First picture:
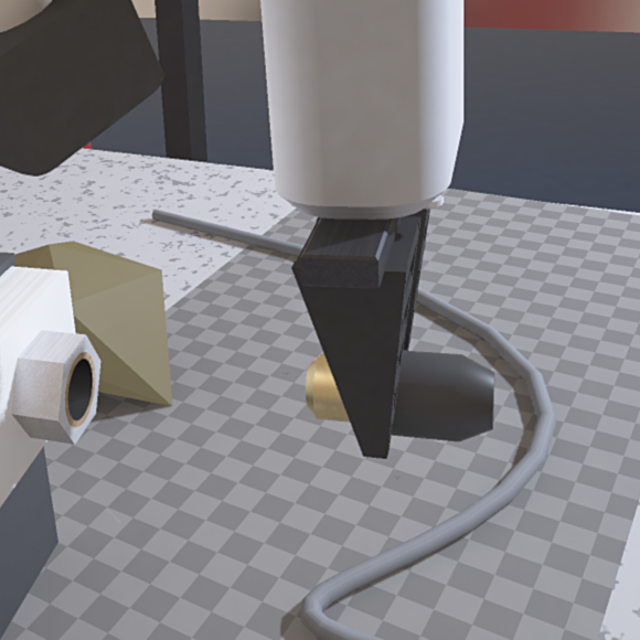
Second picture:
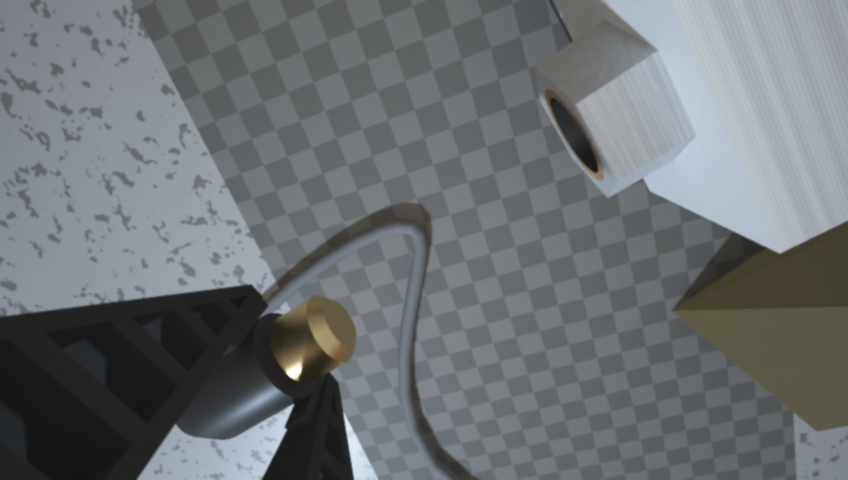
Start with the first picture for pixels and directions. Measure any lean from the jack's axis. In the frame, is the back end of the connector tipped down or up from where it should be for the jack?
up
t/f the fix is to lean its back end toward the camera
false
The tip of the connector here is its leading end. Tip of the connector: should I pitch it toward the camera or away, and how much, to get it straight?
Toward, 3°
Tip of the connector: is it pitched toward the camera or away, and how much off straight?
Away, 3°
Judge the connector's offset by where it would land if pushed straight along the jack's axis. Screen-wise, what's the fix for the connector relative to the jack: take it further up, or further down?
Take it further down on the screen.
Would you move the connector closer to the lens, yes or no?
Yes
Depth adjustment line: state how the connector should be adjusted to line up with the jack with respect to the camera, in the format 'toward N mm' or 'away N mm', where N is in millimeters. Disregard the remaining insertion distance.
toward 1.6 mm
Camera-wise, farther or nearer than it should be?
Farther
